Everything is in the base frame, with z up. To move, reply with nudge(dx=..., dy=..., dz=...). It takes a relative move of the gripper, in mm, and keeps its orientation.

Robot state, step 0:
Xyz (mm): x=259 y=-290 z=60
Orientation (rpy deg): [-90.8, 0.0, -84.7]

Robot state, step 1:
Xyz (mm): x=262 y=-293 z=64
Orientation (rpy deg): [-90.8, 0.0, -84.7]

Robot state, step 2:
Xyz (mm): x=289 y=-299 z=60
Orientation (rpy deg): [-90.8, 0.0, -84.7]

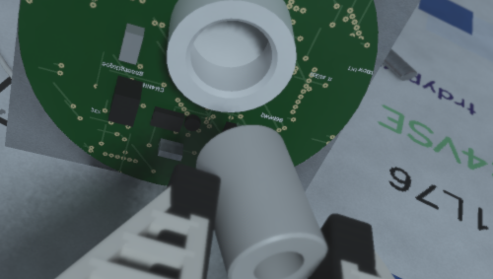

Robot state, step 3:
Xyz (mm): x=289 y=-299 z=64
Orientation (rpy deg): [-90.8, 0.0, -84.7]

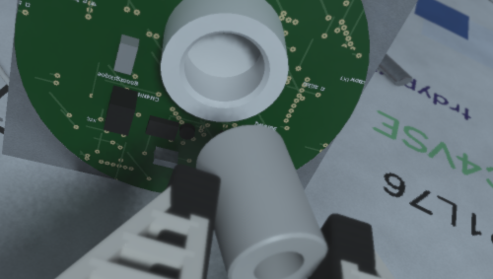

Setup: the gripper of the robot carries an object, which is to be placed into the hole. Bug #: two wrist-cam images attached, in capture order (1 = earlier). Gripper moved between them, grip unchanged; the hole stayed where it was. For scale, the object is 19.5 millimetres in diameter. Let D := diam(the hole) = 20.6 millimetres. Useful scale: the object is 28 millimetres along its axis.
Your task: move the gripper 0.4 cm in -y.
nudge(dx=0, dy=-4, dz=0)
